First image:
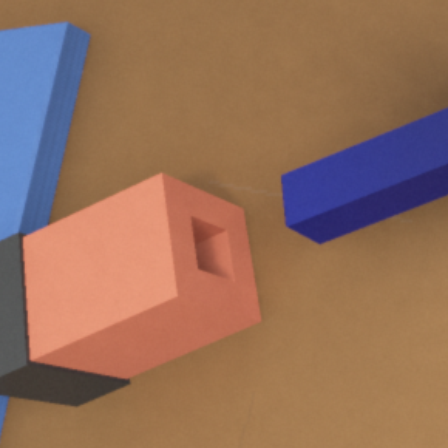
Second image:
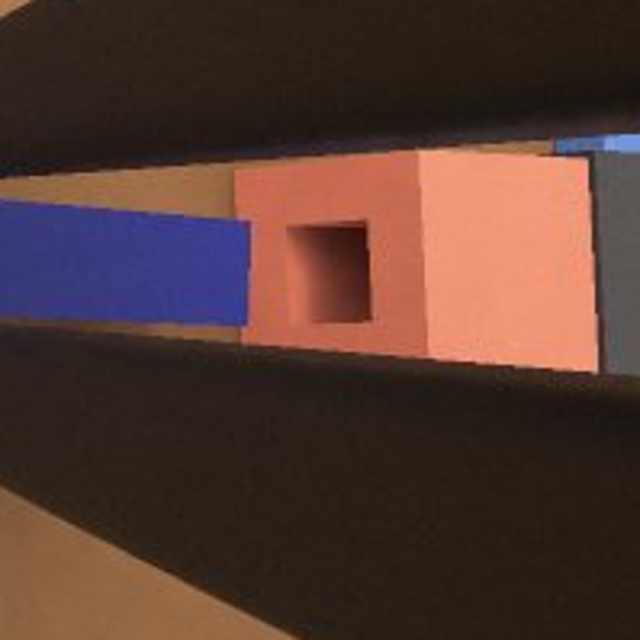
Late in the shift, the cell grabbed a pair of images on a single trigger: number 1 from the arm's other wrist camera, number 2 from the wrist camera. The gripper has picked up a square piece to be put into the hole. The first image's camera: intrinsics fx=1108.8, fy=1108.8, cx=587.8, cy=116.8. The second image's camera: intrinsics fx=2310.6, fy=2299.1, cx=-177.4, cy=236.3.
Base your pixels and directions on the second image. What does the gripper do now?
Tilt the square piece's back end 3° down in the image, pivoting on its tip. Roll it 4° counterclockwise, as seen from its back end. Then guide it straight in.
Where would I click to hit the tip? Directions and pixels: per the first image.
(298, 211)
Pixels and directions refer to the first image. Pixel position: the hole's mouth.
(212, 249)
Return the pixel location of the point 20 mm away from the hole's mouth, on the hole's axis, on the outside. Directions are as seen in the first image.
(319, 201)
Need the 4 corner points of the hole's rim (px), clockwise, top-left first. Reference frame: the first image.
(190, 215), (227, 230), (234, 281), (197, 269)
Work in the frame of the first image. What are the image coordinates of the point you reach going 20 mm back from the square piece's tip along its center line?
(410, 166)
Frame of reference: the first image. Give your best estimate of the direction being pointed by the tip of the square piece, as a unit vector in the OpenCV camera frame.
[-0.91, 0.36, 0.21]
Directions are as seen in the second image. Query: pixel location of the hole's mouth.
(328, 273)
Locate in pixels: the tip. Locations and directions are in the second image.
(212, 273)
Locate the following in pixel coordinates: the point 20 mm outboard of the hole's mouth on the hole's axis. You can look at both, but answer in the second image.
(182, 273)
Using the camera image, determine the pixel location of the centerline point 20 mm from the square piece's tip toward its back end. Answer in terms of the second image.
(50, 263)
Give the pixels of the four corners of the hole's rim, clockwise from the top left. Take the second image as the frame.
(285, 226), (367, 219), (372, 321), (289, 325)
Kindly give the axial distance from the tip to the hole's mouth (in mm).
16.1 mm
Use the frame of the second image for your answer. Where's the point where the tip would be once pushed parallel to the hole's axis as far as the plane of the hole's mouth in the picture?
(327, 273)
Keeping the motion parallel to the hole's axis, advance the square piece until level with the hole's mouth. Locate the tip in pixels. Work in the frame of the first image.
(213, 249)
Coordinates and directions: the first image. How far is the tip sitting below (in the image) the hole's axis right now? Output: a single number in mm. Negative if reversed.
0.0
